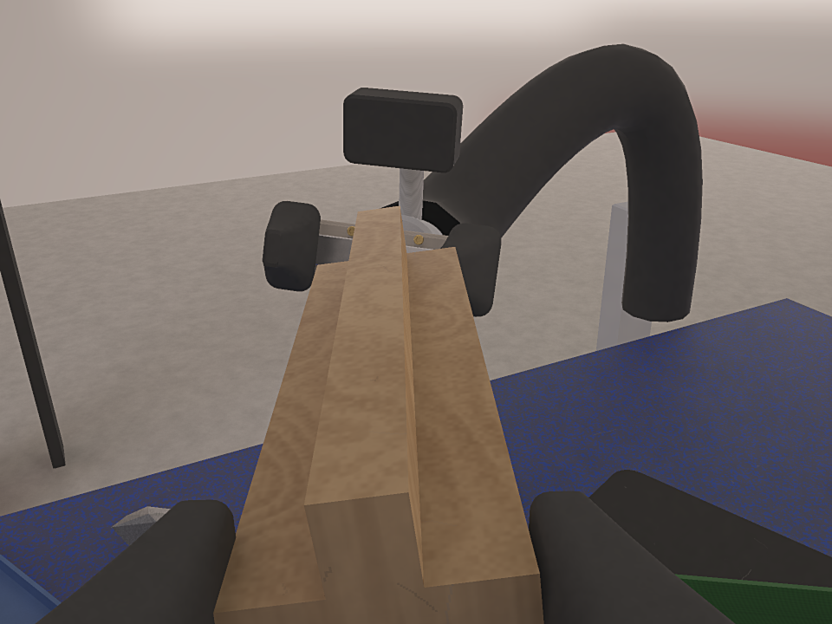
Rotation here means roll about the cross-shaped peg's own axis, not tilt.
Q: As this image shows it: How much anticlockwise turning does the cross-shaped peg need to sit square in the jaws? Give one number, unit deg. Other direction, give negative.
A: -7
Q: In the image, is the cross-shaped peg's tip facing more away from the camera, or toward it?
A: Away
